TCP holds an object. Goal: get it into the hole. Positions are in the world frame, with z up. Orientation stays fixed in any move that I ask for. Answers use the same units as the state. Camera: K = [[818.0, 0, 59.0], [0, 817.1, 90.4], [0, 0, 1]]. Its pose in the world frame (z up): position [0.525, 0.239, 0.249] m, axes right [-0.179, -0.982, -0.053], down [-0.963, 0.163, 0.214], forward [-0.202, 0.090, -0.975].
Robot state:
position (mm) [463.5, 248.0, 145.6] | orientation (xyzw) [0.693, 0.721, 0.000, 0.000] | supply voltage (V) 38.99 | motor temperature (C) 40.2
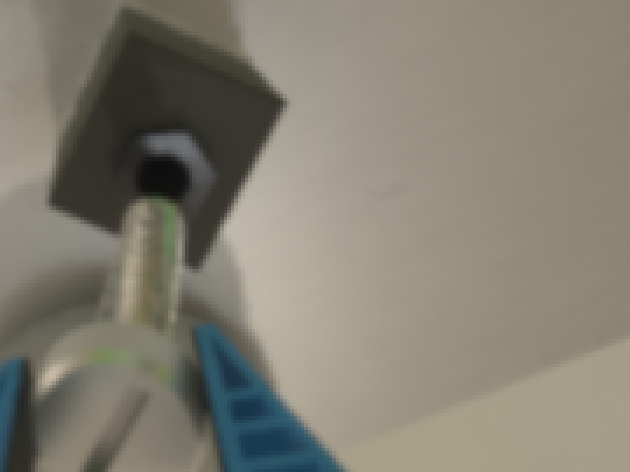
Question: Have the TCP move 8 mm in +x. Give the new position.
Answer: [471.5, 248.0, 145.6]
